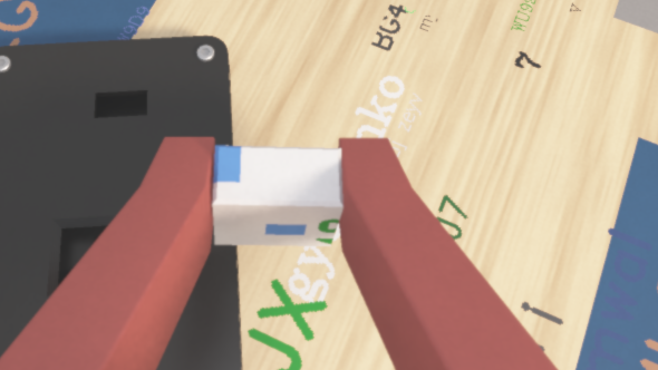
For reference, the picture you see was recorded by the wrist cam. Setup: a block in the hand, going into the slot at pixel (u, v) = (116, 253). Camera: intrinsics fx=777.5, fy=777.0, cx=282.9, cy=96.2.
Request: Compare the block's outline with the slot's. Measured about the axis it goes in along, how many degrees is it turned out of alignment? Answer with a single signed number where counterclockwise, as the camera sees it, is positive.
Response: -4 degrees
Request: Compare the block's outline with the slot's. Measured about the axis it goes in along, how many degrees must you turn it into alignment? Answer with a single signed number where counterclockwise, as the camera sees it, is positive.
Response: +4 degrees
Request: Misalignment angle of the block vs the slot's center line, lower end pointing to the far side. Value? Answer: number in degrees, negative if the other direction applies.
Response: -2
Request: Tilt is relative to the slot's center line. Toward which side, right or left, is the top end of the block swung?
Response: right
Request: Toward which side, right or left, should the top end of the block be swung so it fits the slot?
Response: left
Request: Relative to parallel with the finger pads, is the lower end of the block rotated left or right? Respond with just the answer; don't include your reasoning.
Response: Left
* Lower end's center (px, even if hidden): (273, 219)
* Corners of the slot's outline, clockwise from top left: (60, 226), (173, 219), (174, 280), (56, 287)
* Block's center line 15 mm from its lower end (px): (276, 189)
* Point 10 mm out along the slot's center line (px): (107, 239)
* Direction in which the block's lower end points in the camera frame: [-0.06, 0.51, 0.86]
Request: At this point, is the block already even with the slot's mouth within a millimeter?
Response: No
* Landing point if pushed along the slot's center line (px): (273, 242)
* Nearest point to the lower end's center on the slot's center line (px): (102, 230)
